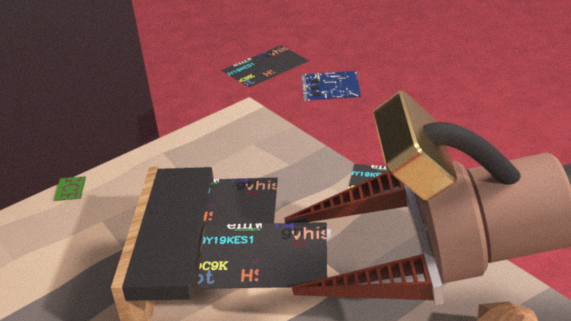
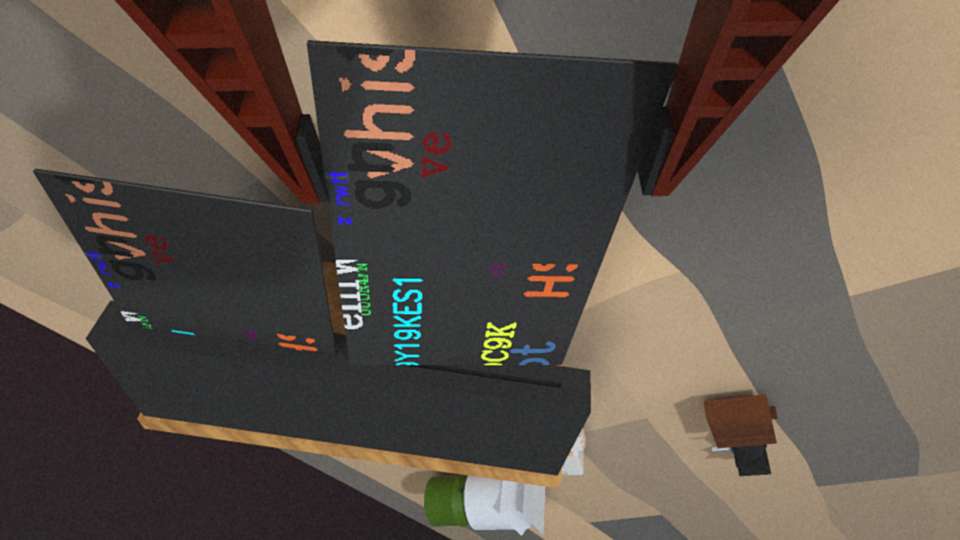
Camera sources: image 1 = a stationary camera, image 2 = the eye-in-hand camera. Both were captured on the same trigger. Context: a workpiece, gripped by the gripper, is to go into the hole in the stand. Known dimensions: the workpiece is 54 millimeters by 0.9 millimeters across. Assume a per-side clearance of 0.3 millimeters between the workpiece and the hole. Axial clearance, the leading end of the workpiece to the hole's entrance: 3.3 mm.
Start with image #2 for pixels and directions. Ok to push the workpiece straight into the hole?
No. Roll the workpiece 10° clockwise, as seen from its tail end. Then push it straight in.
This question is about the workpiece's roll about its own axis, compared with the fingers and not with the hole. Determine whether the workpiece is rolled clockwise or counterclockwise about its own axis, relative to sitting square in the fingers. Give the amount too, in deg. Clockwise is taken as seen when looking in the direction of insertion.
Counterclockwise, 3°
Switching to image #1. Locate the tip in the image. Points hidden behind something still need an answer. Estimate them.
[201, 255]
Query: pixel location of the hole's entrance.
[196, 255]
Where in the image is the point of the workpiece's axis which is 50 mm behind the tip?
[274, 254]
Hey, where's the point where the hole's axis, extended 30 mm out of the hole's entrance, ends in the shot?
[239, 254]
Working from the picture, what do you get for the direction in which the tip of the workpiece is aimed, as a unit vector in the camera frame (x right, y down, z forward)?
[-1.00, 0.03, 0.07]
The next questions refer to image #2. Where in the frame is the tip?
[458, 363]
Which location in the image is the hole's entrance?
[457, 370]
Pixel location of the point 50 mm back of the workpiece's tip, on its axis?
[476, 227]
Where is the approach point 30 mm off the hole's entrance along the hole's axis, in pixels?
[466, 301]
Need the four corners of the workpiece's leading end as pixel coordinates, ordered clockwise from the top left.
[356, 362], [556, 362], [556, 365], [355, 365]
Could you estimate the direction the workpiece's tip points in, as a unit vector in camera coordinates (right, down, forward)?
[-0.10, 0.64, 0.76]
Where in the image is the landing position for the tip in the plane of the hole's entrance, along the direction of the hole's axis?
[457, 370]
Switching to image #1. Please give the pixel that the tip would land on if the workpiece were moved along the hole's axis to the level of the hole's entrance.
[196, 255]
